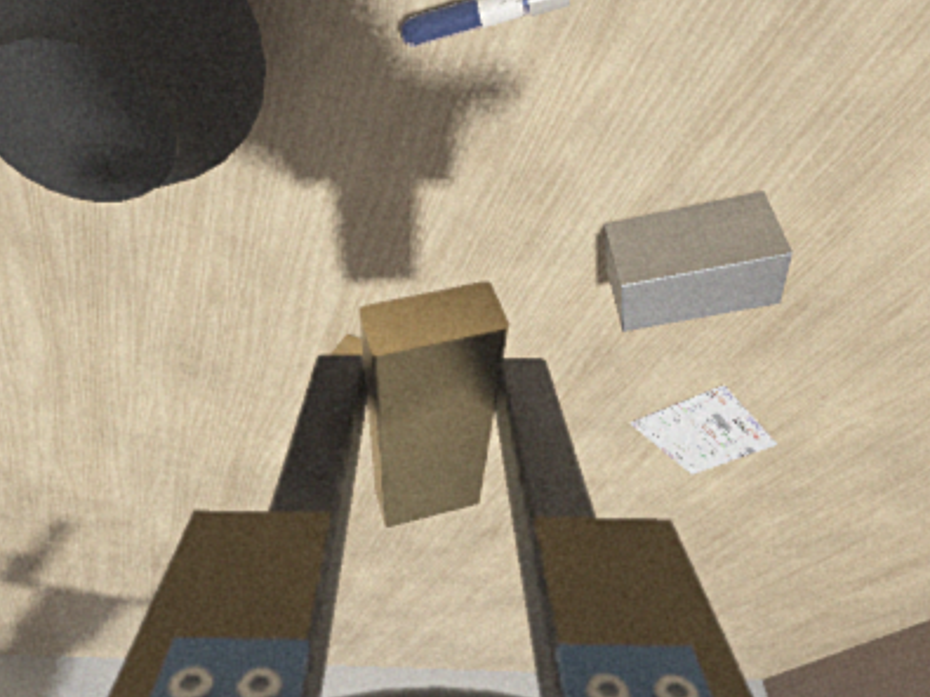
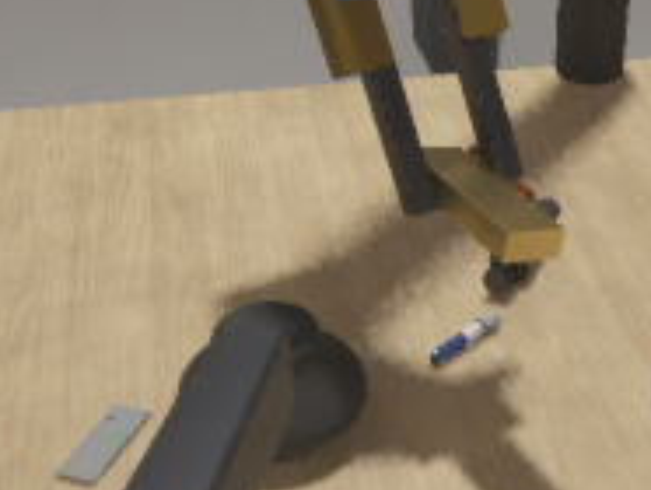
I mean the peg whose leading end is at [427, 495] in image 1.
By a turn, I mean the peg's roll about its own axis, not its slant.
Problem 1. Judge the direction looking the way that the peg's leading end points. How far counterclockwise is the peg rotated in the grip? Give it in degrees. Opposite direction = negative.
16.7
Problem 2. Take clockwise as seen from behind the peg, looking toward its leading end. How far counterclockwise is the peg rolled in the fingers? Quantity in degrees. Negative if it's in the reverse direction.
16.7
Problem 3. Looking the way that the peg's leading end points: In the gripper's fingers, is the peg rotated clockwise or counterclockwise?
counterclockwise
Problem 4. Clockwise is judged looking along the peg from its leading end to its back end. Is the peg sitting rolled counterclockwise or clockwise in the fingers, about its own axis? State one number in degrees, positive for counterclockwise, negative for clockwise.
-16.7
